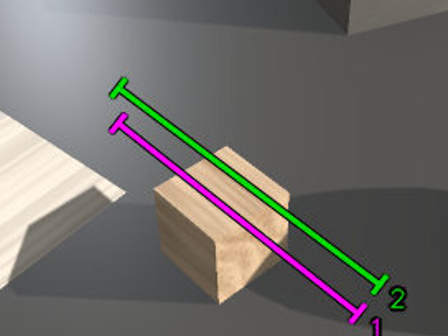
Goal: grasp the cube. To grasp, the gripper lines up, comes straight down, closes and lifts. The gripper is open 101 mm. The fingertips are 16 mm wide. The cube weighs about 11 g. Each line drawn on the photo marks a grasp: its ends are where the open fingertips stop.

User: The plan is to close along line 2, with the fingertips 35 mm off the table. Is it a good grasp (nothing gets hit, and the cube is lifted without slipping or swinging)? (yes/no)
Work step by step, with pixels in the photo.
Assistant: Open fingertips: (118, 88) and (379, 284)
Way in: clear.
Between the pads: nothing. They close 9 mm short of it.
Answer: no
